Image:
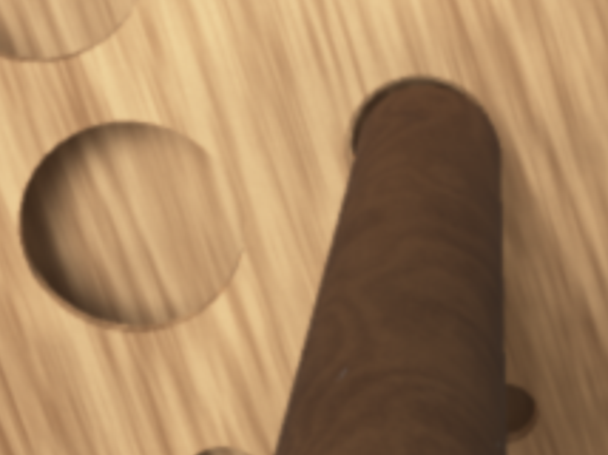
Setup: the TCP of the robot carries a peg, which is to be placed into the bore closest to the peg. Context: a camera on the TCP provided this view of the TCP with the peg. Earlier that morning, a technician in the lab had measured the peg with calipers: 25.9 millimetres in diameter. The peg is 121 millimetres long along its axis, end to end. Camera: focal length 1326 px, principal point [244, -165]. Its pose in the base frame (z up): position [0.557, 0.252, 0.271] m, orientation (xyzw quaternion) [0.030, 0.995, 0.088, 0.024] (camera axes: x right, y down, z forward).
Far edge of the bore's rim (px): [433, 209]
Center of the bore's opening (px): [420, 146]
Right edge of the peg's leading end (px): [499, 143]
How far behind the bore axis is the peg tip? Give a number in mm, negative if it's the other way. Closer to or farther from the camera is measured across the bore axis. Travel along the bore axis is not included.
-3.0
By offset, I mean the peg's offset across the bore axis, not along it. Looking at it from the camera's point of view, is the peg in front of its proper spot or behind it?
front
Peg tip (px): [429, 154]
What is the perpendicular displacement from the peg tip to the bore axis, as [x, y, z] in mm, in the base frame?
[0.9, 3.1, 0.0]
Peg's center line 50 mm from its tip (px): [413, 281]
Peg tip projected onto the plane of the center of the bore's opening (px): [423, 130]
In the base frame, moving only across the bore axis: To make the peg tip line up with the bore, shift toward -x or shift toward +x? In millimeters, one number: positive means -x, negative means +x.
-0.9
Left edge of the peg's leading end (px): [360, 164]
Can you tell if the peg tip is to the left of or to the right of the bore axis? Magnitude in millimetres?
Right, 1.4 mm
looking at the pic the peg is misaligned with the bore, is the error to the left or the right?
to the right
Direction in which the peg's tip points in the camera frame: [0.18, -0.14, 0.97]
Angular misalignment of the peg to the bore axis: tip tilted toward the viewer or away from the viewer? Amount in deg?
Away, 4°
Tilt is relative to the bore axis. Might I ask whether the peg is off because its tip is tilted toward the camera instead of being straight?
No
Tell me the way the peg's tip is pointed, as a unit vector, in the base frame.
[-0.14, 0.05, -0.99]
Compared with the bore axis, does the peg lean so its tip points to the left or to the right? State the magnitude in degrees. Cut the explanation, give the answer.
Right, 7°
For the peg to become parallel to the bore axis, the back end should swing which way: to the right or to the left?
Right
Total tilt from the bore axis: 8°
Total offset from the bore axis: 3.3 mm
